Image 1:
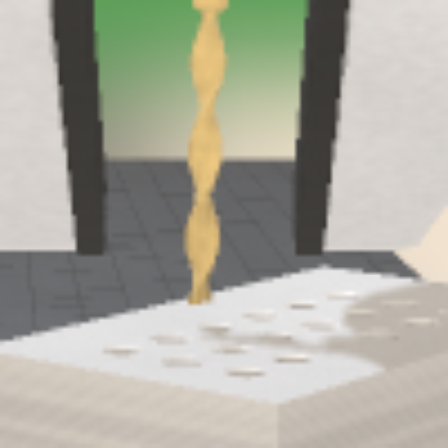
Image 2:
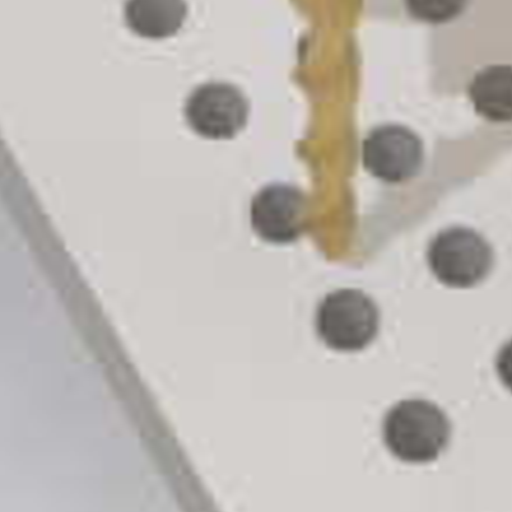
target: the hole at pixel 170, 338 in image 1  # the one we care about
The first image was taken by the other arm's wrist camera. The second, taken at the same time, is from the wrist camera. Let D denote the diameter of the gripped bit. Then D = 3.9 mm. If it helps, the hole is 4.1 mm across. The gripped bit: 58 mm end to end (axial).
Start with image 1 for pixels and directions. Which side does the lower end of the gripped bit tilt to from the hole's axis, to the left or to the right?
Left

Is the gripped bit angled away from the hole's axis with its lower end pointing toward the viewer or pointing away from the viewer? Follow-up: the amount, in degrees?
Toward, 1°

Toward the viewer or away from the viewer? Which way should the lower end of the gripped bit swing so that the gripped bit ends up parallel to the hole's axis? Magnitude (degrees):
Away, 1°

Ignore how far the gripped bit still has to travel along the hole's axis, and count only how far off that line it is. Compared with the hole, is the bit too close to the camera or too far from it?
Too far

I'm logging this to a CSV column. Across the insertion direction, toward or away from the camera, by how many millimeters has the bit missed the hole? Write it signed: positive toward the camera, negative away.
-2.8

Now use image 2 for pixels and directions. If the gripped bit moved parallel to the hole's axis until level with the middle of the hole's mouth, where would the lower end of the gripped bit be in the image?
x=325, y=257

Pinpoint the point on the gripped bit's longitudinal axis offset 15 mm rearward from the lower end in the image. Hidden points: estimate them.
x=325, y=135

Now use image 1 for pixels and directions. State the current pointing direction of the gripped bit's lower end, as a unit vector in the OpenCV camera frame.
[-0.03, 0.97, 0.22]

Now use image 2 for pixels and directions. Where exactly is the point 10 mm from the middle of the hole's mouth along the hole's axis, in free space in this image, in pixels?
x=351, y=263

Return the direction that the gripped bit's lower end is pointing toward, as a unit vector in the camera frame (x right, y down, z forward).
[0.00, 0.42, 0.91]

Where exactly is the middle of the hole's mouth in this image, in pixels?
x=348, y=317

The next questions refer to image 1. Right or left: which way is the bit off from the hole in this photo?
It's off to the right.

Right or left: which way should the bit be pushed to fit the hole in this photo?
It should be pushed to the left.

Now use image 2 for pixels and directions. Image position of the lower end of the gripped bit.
x=325, y=237

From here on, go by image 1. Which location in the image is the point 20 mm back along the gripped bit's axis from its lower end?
x=206, y=121

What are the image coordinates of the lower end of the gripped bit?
x=200, y=302

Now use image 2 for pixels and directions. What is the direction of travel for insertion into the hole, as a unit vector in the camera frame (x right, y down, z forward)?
[-0.01, 0.39, 0.92]

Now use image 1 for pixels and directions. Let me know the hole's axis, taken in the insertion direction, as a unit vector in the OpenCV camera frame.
[-0.01, 0.97, 0.24]

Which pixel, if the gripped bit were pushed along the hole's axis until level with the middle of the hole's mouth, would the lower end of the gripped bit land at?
x=200, y=333

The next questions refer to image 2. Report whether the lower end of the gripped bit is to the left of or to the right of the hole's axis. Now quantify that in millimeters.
Left, 1.6 mm

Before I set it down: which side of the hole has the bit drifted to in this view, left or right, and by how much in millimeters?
Left, 1.6 millimeters
